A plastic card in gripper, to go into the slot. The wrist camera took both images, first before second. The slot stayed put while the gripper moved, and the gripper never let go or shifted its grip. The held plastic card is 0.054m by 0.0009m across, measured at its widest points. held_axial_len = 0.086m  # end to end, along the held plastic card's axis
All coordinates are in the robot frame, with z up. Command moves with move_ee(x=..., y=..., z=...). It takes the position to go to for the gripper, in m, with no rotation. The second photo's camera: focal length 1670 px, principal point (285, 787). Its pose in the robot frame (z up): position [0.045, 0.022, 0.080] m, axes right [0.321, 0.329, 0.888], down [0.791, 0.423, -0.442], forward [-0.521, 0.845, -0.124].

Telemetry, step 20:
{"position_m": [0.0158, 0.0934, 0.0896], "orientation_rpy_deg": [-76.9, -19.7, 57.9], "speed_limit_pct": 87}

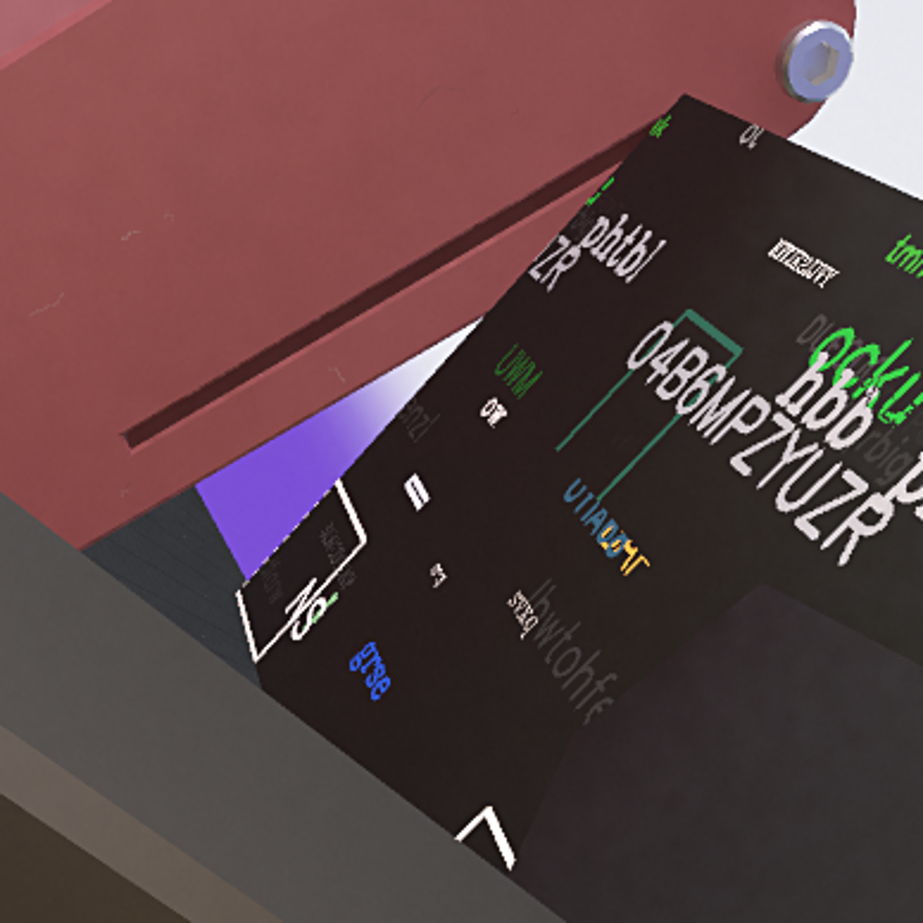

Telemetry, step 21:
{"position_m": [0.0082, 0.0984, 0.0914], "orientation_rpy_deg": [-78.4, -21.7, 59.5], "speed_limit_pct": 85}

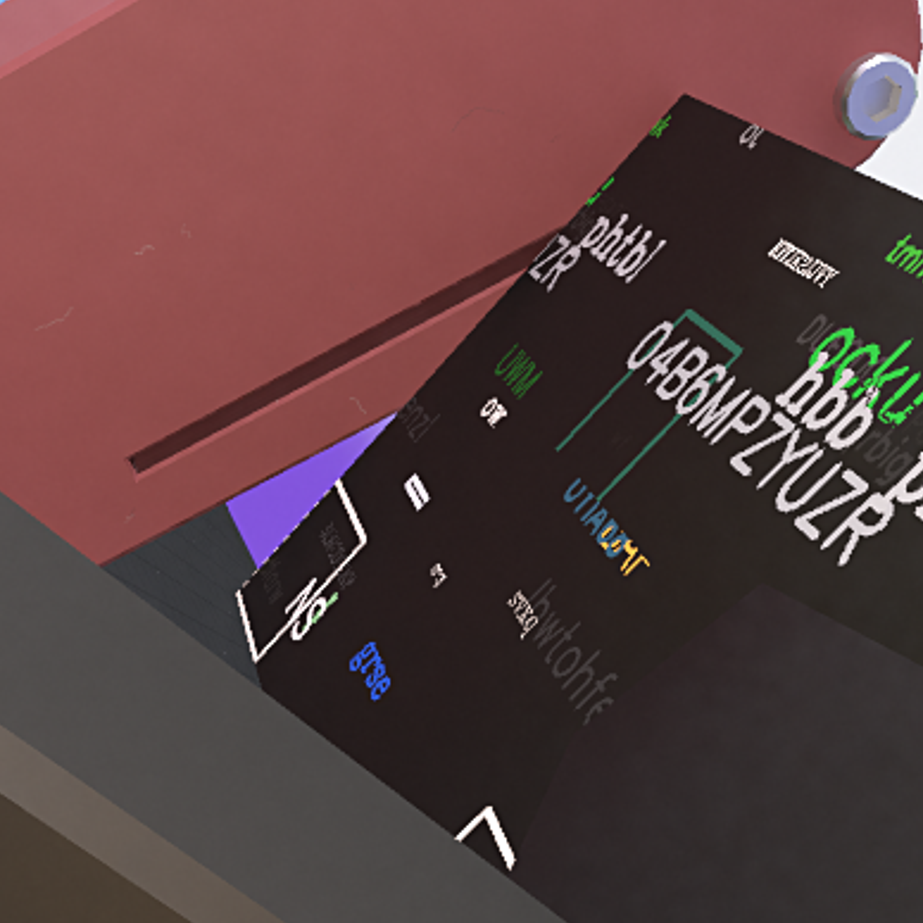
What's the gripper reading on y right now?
0.0984 m
